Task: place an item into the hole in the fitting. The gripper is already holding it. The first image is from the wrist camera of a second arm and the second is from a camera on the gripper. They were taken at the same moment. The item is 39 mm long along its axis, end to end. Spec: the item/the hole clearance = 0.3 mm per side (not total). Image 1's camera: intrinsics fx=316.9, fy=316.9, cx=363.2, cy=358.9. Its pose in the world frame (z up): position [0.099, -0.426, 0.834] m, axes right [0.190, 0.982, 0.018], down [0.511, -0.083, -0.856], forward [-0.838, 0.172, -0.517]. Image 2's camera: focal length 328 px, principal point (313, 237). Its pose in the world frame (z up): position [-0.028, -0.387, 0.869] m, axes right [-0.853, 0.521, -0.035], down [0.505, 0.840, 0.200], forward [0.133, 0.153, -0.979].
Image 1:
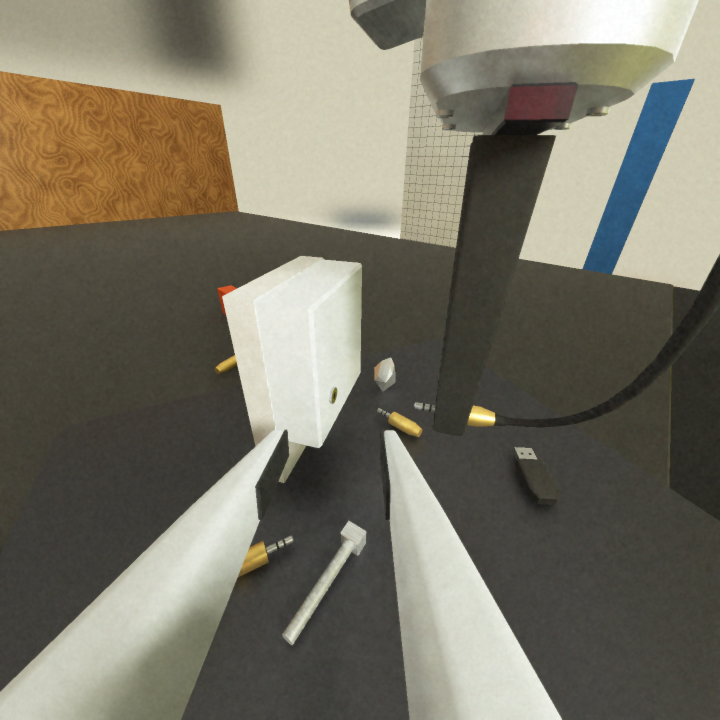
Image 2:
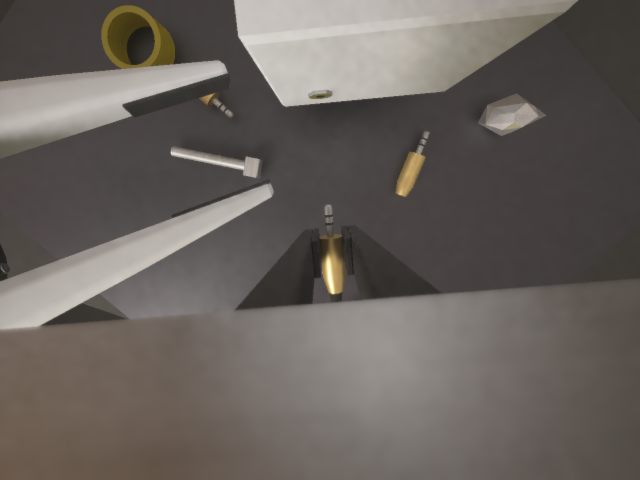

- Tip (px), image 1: (414, 405)
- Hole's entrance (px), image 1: (334, 395)
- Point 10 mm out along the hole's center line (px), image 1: (351, 398)
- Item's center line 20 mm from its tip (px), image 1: (453, 412)
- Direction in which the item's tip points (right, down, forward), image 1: [-0.97, -0.15, 0.21]
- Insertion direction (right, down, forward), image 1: [-0.96, -0.16, 0.22]
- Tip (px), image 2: (327, 204)
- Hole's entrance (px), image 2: (320, 96)
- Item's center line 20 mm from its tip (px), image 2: (331, 249)
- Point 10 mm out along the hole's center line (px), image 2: (322, 121)
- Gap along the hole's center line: 45 mm
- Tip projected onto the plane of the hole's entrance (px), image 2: (319, 94)
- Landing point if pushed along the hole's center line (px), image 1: (334, 390)
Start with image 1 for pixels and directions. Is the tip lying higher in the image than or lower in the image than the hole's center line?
Higher
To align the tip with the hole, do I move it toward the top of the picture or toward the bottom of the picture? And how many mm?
Down, 3 mm
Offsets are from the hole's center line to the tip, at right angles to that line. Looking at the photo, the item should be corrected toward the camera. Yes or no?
No
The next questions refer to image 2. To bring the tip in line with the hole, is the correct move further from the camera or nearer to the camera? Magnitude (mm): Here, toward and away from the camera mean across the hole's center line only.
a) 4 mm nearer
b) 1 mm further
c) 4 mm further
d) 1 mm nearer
c
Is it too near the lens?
Yes
